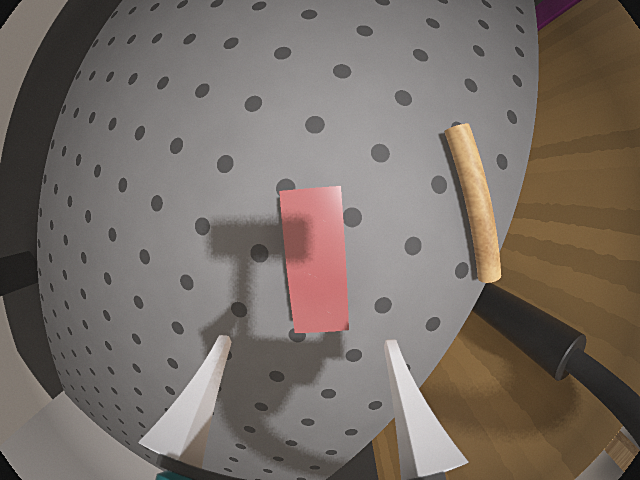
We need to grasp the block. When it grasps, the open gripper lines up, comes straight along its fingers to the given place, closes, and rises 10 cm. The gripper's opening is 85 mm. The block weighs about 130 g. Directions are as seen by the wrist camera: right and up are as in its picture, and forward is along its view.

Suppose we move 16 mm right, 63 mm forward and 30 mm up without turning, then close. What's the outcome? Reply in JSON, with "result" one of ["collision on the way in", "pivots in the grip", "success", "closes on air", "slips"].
{"result": "success"}

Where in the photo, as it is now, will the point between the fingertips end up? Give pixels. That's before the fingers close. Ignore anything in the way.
(330, 272)
